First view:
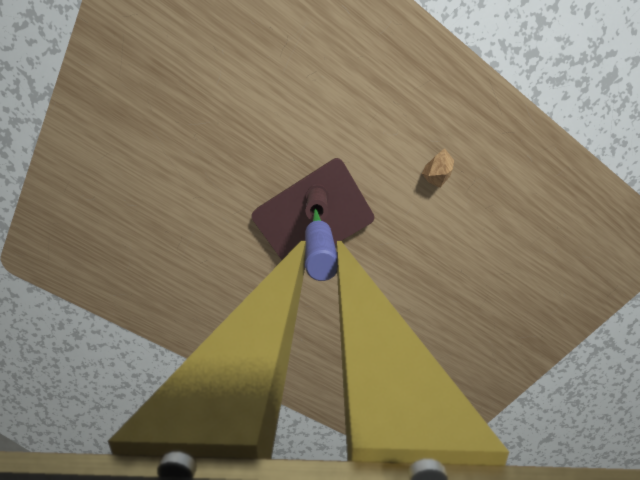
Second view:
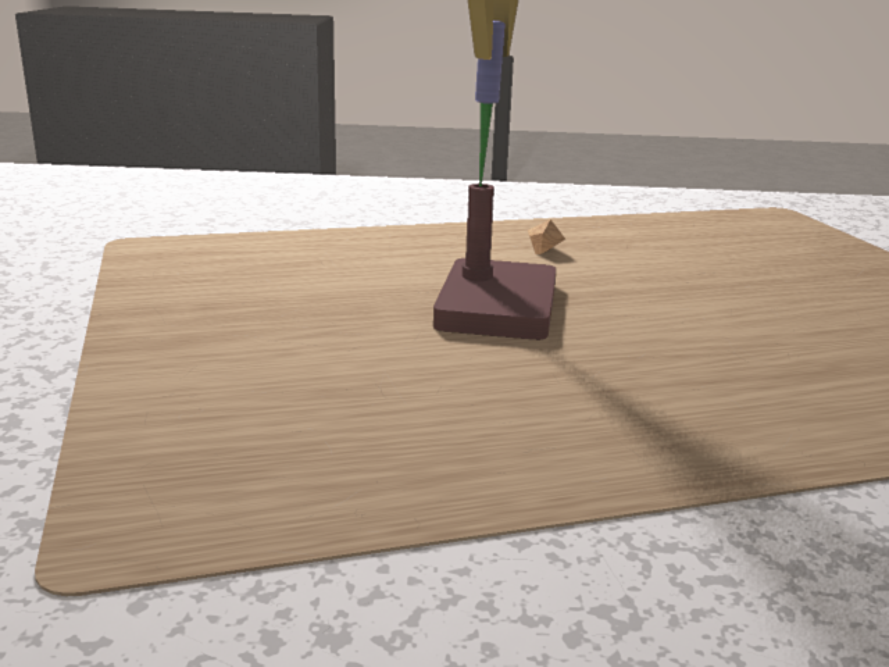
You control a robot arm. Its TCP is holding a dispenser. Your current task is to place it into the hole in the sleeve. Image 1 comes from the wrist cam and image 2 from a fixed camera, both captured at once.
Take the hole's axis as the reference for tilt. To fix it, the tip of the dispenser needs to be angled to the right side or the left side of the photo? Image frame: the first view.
It needs to be angled to the right side.
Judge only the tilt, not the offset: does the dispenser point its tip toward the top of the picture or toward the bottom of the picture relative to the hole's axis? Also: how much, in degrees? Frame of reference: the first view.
0.1 deg up
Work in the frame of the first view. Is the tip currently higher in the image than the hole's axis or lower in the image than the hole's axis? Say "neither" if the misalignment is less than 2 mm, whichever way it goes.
neither
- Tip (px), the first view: (315, 210)
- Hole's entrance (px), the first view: (316, 210)
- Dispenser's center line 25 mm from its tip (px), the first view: (316, 219)
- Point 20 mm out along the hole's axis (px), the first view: (316, 218)
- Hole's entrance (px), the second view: (481, 186)
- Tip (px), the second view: (480, 186)
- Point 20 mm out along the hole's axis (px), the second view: (483, 154)
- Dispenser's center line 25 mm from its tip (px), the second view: (483, 145)
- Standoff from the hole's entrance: 0 mm
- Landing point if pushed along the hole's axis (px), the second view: (480, 186)
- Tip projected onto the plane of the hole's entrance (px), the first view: (315, 210)
